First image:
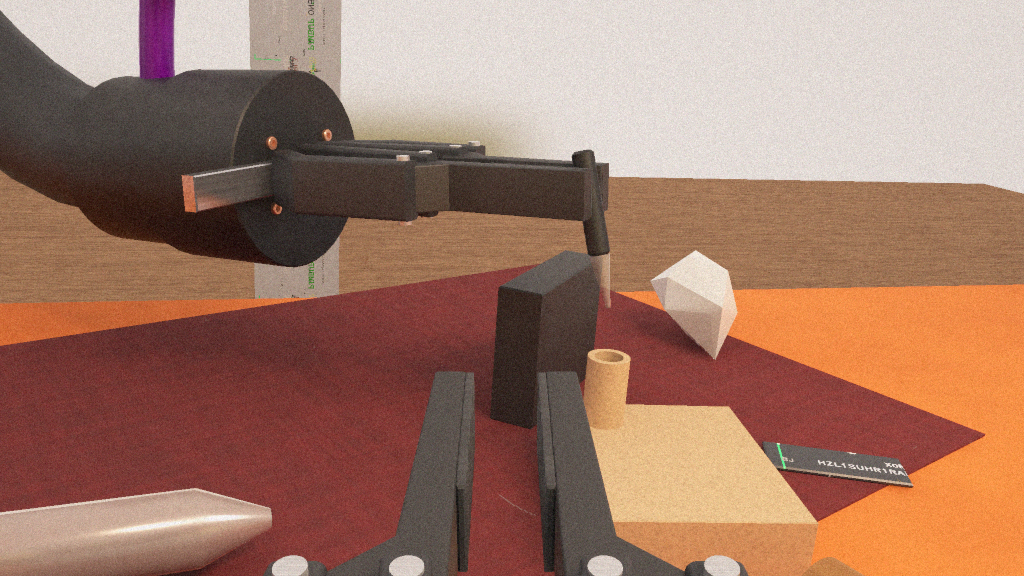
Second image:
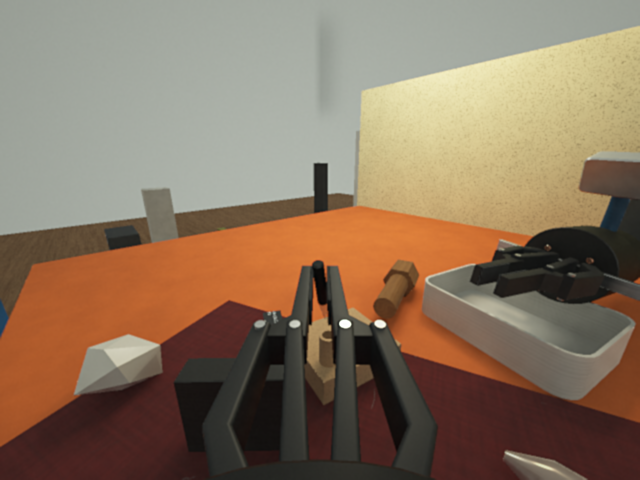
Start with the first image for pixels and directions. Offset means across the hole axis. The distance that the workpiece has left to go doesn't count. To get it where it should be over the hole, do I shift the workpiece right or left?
right

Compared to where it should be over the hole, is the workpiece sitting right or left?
left

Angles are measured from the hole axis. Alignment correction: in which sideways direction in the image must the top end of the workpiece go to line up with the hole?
Right

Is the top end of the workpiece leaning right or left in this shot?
Left.

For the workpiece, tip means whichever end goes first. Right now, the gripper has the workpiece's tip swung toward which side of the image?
Right

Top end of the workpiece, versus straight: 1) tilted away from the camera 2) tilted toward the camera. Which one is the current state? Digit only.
1

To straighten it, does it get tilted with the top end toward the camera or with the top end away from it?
Top toward

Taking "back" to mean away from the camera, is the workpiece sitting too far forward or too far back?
too far back

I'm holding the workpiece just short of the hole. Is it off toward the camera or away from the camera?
It's off away from the camera.
